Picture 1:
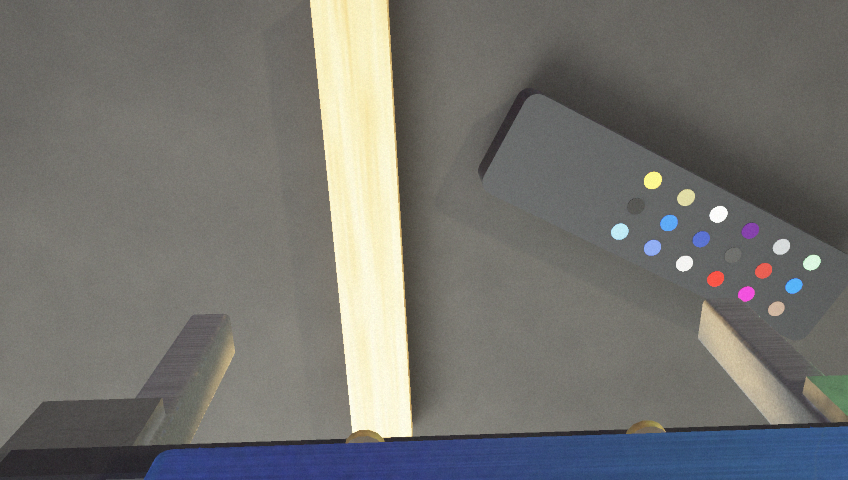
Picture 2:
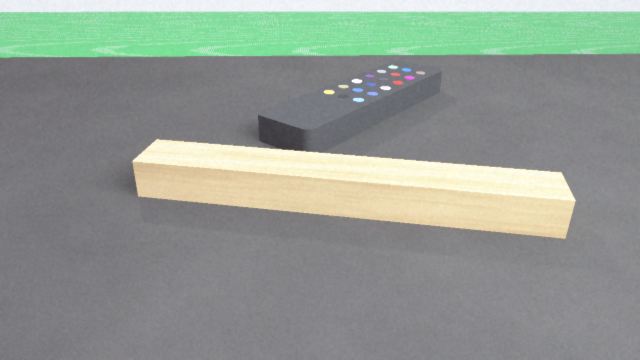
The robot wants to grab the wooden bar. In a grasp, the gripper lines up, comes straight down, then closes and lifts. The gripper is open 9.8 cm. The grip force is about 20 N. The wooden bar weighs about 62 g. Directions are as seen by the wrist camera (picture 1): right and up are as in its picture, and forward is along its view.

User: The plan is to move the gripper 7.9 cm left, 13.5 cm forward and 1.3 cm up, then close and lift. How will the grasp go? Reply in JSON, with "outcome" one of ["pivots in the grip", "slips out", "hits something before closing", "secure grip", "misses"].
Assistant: {"outcome": "hits something before closing"}

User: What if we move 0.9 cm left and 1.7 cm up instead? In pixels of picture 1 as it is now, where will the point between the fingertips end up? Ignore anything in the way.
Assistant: (424, 245)

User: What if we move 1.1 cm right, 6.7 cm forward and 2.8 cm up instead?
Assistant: (486, 209)

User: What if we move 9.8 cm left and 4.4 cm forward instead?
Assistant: (107, 304)

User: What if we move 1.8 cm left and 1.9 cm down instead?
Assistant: (381, 413)

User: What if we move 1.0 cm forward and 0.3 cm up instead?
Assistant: (464, 305)

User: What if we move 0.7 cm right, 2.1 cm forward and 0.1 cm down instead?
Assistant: (491, 319)

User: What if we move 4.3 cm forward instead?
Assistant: (456, 304)
